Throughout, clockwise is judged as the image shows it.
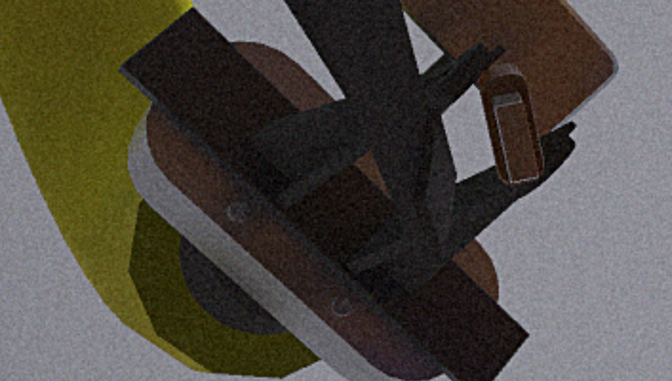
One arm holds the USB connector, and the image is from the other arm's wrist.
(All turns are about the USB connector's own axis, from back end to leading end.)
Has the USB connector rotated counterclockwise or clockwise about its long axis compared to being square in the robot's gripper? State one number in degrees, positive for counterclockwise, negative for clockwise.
-31
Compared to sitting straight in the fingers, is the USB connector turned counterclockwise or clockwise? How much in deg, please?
31° clockwise
